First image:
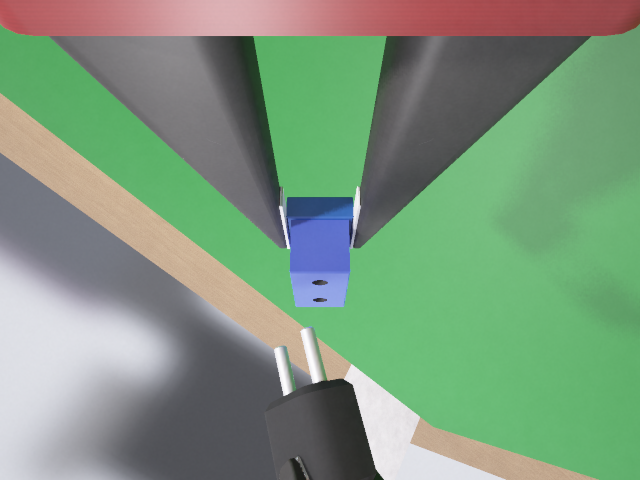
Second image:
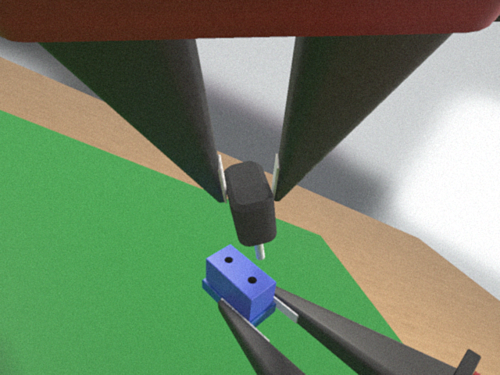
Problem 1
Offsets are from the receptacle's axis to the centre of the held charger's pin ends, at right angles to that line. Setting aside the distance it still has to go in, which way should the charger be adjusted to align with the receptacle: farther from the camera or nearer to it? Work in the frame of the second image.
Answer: Nearer
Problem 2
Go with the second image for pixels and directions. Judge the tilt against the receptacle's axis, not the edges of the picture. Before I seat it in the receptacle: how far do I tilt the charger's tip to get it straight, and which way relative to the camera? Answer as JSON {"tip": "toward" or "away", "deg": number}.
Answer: {"tip": "toward", "deg": 11}
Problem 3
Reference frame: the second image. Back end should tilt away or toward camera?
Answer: away
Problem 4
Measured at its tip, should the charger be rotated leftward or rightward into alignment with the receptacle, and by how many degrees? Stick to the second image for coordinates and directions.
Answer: Leftward, 9°
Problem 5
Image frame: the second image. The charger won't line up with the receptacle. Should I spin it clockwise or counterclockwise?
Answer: Spin it 31° counterclockwise.
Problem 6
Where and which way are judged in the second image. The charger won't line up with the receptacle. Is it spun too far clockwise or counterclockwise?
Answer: It's spun 31° too far clockwise.
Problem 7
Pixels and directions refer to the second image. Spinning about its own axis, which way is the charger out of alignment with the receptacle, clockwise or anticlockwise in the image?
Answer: It's out clockwise.
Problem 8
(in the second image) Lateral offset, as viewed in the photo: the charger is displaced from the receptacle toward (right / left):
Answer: Right
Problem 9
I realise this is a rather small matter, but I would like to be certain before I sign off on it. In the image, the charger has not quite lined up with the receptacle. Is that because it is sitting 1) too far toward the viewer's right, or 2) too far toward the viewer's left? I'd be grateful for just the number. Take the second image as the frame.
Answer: 1
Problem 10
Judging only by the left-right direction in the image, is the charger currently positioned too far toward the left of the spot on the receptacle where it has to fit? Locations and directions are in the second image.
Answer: No
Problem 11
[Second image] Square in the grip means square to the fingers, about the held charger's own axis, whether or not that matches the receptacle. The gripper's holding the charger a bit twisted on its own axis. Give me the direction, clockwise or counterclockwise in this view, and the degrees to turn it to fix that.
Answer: Clockwise, 12°
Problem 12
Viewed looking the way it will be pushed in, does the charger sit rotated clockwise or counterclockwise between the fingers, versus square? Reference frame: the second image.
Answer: counterclockwise
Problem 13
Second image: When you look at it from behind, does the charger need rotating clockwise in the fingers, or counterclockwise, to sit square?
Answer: clockwise
